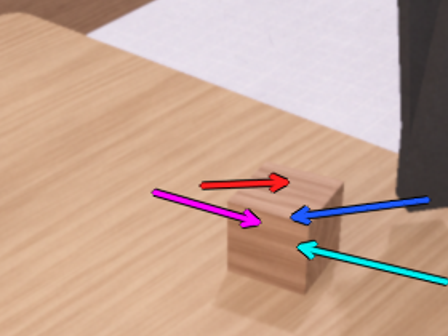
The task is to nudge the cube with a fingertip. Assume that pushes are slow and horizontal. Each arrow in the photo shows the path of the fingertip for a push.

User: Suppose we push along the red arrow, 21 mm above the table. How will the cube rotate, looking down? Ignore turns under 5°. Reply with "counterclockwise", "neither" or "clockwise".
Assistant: clockwise
